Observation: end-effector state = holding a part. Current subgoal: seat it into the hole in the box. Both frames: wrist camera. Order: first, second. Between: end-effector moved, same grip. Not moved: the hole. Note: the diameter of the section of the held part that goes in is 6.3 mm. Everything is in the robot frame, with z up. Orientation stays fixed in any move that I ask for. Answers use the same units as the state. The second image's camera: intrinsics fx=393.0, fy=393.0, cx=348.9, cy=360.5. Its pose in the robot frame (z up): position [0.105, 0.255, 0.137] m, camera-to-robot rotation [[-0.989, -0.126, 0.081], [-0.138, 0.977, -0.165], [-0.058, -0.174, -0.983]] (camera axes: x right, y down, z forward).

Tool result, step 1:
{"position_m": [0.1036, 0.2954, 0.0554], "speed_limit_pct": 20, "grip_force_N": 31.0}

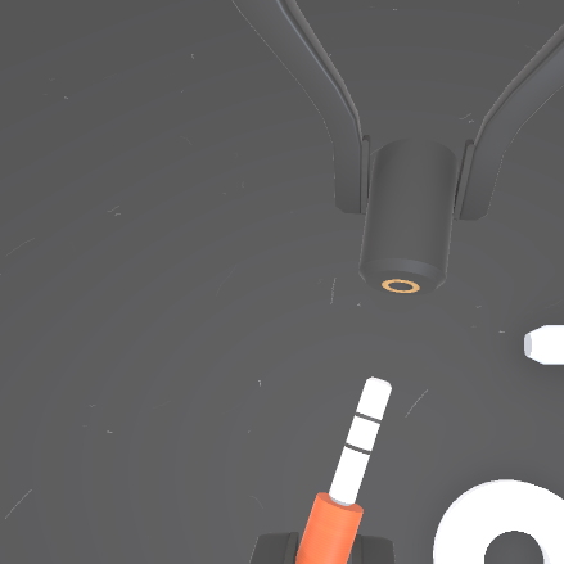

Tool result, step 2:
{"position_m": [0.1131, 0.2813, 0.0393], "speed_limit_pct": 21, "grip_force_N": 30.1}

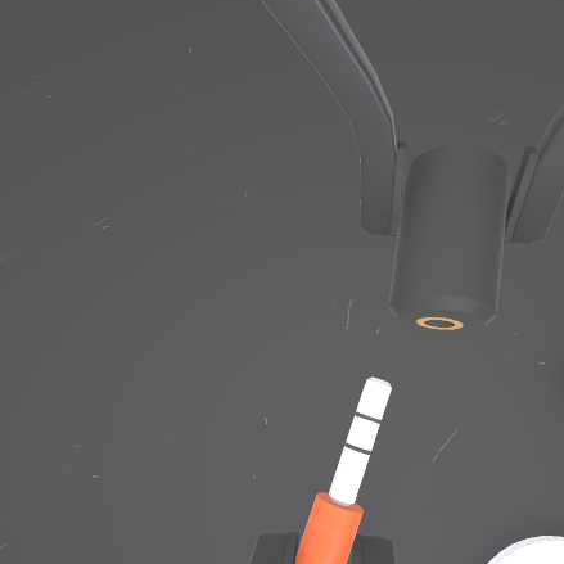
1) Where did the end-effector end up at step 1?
[0.1036, 0.2954, 0.0554]
